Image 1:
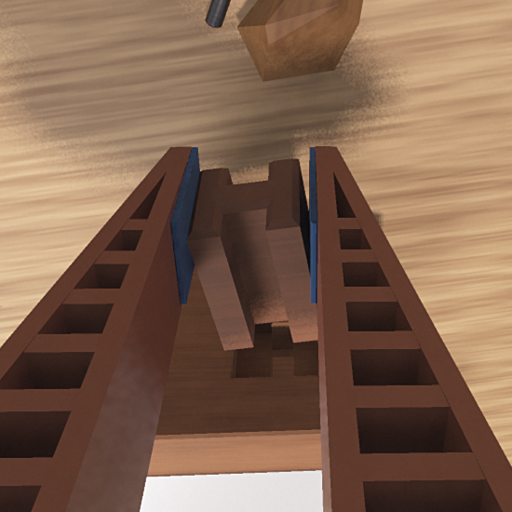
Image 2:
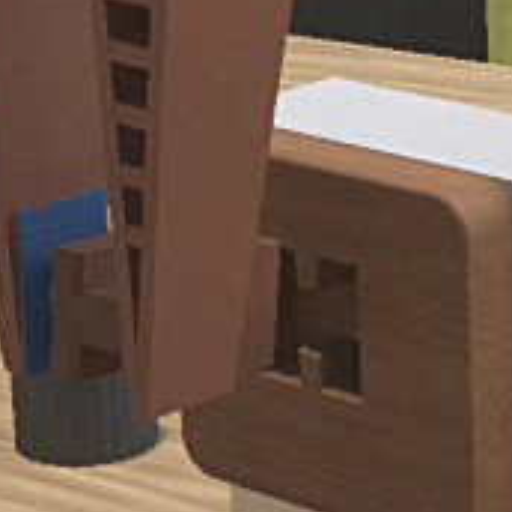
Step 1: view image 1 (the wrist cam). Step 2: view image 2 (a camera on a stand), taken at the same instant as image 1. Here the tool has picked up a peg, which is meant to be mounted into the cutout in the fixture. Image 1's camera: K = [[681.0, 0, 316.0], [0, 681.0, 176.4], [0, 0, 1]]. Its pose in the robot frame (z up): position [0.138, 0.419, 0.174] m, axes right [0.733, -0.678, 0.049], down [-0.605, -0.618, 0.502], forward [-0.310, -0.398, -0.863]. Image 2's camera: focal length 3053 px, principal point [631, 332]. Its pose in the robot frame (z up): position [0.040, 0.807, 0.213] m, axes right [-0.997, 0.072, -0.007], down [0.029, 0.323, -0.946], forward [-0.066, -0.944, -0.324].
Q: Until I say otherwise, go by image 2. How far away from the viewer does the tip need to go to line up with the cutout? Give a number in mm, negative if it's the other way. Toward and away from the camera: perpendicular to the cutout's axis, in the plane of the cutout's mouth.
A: +5
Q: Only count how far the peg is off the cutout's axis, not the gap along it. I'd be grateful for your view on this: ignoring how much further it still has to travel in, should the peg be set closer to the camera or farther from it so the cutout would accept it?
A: farther
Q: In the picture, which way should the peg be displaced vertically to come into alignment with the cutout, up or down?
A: Down
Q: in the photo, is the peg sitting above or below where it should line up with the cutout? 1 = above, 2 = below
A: 1
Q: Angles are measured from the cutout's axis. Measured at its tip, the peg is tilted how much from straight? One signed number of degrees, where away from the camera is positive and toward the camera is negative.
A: +11°
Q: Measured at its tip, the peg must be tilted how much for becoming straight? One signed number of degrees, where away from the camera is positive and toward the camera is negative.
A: -11°
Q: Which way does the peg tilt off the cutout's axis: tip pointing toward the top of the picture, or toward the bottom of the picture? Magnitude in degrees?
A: 2 degrees down
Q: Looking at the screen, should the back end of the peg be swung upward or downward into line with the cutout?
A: downward
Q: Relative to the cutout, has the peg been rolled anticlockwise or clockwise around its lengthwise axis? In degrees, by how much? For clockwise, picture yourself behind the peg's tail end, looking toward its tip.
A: 2 degrees clockwise
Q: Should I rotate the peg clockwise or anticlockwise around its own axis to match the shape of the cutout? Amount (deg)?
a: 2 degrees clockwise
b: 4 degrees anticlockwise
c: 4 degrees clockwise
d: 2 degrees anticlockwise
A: d
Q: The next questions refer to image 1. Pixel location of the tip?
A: [275, 311]
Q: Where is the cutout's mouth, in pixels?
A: [282, 339]
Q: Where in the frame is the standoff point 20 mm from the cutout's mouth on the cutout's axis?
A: [280, 271]
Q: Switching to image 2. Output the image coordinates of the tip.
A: [230, 290]
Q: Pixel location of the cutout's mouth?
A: [307, 321]
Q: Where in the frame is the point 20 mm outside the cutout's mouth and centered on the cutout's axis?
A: [217, 353]
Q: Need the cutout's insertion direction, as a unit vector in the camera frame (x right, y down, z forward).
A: [0.63, -0.26, 0.73]
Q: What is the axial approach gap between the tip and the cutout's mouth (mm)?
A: 17
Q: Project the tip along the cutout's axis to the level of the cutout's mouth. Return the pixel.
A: [310, 263]
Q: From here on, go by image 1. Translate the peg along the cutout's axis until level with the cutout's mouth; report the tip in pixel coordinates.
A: [277, 371]
